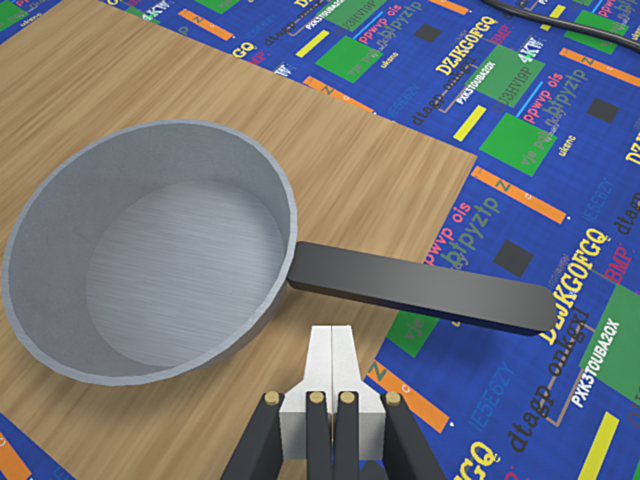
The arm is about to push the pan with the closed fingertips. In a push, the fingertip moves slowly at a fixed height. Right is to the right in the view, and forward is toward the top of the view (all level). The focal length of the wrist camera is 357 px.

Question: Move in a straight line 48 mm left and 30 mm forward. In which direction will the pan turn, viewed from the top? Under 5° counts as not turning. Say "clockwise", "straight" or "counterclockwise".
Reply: straight

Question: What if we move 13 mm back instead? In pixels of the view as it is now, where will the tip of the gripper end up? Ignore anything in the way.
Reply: (332, 377)

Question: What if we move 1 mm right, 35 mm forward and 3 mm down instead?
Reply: (332, 276)

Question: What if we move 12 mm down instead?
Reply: (331, 350)

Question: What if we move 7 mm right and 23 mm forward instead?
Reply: (344, 298)

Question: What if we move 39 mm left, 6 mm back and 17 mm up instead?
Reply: (236, 357)

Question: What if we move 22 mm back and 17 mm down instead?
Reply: (332, 399)

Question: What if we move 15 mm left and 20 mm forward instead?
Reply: (300, 304)

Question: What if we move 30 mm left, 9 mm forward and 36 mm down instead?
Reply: (277, 340)
